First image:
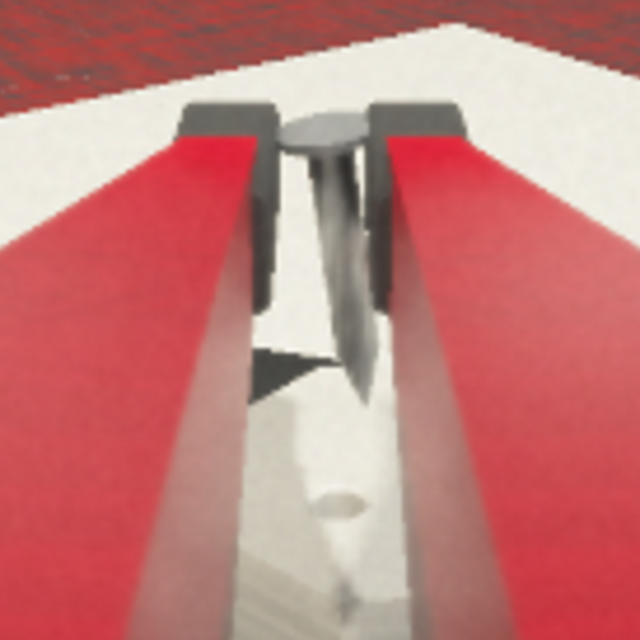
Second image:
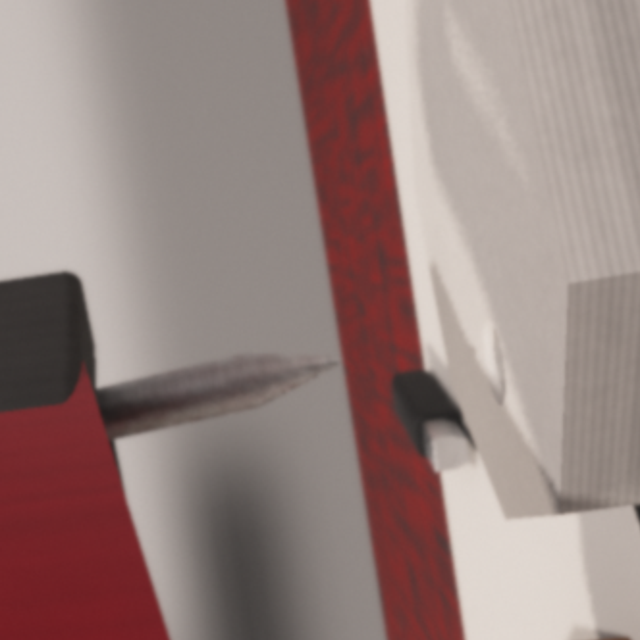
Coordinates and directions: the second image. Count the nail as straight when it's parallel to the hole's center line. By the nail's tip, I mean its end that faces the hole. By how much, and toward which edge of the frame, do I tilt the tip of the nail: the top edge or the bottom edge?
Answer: 4° toward the bottom edge

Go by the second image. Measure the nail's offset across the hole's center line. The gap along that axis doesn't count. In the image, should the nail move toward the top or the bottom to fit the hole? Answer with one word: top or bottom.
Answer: bottom

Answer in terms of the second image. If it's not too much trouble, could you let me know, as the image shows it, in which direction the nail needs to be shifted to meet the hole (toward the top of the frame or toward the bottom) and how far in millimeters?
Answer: Toward the bottom of the frame, 2 mm

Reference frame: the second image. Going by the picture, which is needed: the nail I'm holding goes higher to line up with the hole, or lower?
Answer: lower

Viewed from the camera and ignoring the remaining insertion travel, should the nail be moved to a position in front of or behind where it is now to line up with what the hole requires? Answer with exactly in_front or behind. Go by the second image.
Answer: behind

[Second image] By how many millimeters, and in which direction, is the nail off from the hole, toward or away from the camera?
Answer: 2 mm toward the camera

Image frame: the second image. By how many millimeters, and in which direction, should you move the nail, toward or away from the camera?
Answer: 2 mm away from the camera

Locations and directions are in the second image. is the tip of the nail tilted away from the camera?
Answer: no

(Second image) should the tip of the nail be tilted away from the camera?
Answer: yes

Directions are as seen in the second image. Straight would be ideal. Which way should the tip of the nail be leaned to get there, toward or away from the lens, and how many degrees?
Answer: Away from the lens, 4°
